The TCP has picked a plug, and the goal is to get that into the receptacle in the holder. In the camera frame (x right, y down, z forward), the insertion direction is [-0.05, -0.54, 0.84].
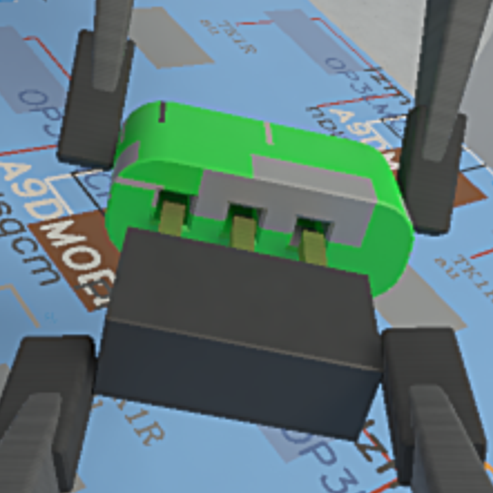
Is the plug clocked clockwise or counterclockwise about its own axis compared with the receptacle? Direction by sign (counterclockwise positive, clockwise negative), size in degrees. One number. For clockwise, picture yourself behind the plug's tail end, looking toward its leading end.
1

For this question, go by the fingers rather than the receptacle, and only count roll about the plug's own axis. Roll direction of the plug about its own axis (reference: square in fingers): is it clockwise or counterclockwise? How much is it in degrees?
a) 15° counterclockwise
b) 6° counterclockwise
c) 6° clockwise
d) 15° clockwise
d

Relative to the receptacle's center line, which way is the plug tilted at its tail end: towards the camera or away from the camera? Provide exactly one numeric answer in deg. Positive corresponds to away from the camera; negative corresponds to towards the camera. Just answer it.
-1

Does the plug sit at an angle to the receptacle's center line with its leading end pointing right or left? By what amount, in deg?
3° right

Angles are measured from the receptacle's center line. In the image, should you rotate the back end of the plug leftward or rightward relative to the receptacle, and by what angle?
Rightward, 3°

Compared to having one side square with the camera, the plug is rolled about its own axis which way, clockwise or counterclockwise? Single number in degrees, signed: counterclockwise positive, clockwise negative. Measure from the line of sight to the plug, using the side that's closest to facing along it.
-11
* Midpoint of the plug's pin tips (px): (242, 227)
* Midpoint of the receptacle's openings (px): (242, 223)
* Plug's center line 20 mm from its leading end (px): (240, 291)
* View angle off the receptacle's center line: 30°
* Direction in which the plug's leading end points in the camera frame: [0.01, -0.53, 0.85]

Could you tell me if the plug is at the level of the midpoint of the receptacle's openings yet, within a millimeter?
Yes
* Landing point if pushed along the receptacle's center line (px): (242, 224)
